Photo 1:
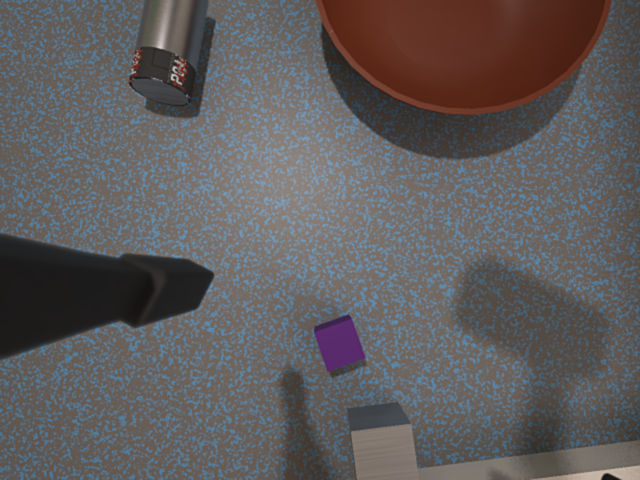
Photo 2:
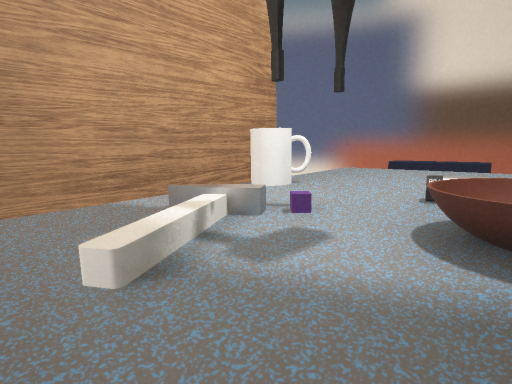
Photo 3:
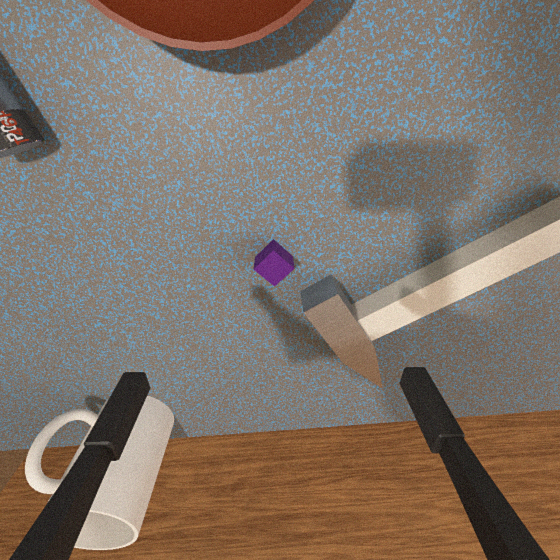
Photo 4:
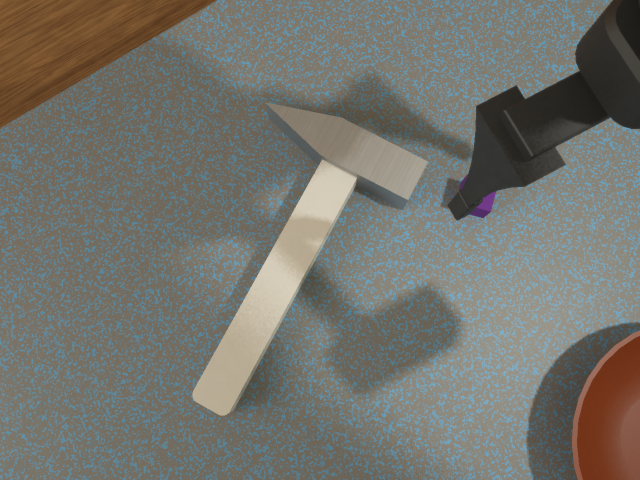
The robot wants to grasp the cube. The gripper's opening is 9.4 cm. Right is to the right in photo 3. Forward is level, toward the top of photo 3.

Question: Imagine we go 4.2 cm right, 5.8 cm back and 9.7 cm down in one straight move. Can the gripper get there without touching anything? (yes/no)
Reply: yes
